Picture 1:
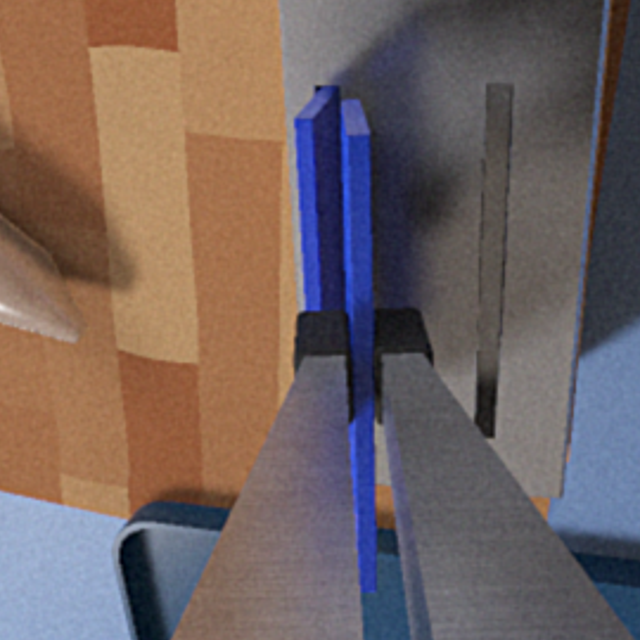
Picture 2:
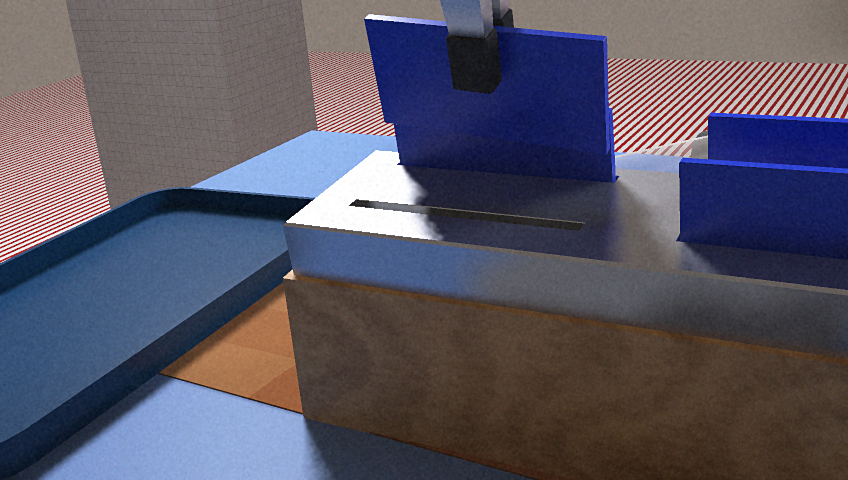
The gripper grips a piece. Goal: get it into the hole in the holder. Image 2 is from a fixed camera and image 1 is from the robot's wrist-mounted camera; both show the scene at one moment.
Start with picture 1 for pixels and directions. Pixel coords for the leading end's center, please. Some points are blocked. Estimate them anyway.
(354, 301)

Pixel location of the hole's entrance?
(491, 278)

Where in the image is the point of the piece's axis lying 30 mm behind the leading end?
(362, 371)

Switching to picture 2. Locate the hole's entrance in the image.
(460, 213)

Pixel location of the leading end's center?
(491, 135)

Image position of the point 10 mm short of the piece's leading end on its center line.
(488, 106)

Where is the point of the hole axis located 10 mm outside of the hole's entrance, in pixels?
(455, 181)

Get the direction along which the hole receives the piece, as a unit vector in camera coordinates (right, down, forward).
[0.14, 0.88, 0.46]

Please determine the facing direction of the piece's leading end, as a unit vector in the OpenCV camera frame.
[0.14, 0.76, 0.63]

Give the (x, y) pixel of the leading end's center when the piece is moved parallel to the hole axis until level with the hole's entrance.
(496, 178)

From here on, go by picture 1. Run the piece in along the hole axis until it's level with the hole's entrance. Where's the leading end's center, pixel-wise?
(365, 270)

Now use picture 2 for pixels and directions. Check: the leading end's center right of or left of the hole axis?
right

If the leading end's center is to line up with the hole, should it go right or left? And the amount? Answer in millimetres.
left, 12 mm

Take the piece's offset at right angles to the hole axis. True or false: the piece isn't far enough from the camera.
False

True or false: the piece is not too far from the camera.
False

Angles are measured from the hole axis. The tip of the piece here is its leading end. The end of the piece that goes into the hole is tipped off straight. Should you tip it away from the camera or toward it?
toward

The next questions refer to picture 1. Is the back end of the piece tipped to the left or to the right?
right

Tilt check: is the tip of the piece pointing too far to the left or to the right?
left
